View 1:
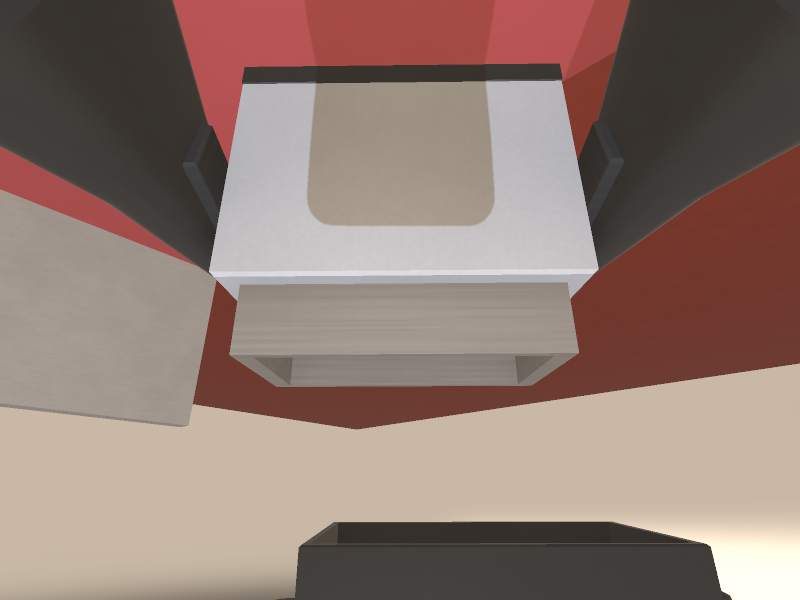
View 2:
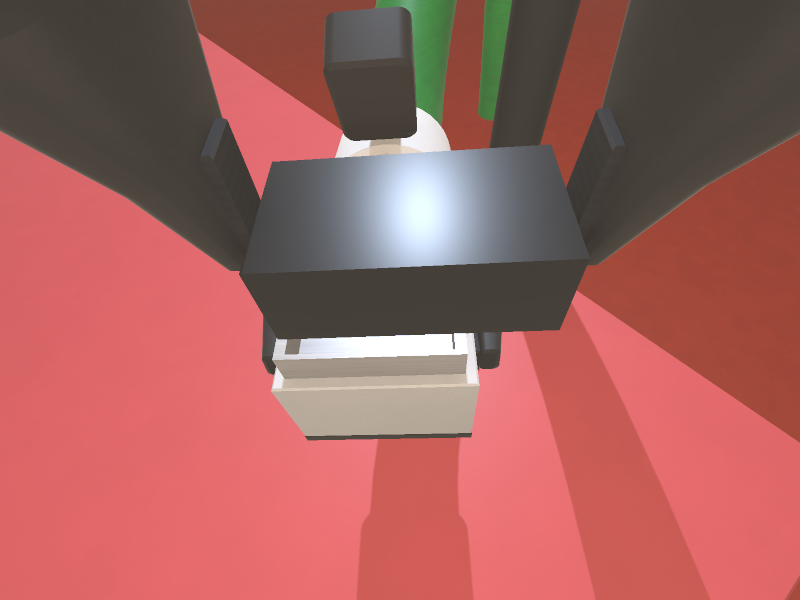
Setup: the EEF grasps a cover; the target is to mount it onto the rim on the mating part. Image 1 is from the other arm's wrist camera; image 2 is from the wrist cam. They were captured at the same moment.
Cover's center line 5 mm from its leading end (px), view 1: (487,564)
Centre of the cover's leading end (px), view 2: (414,277)
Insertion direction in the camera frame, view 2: [0.08, 0.59, 0.81]
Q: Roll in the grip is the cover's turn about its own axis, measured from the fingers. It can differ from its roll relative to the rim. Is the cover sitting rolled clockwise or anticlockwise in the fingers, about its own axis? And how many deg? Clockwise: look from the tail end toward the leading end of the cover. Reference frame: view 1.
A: Clockwise, 0.1°
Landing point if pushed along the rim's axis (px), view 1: (474,380)
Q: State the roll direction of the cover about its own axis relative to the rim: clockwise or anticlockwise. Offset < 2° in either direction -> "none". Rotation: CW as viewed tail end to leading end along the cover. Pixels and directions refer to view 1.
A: none
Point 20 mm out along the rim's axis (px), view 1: (404,494)
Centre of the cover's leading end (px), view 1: (484,530)
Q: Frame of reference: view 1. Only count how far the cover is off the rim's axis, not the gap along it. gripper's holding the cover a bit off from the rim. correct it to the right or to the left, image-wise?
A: to the left
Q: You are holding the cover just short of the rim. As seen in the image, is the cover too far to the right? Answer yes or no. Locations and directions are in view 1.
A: Yes
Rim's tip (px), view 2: (370,316)
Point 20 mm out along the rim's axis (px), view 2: (360,272)
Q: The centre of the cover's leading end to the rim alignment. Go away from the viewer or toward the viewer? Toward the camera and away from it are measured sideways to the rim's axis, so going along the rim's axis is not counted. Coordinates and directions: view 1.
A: Toward
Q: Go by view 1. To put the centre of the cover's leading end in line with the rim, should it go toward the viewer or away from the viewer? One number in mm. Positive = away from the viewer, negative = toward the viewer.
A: -8.6
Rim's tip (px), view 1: (403,372)
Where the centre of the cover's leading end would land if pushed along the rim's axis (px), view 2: (419,337)
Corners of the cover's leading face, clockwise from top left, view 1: (298,545), (332,521), (611,521), (710,544)
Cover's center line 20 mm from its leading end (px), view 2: (409,210)
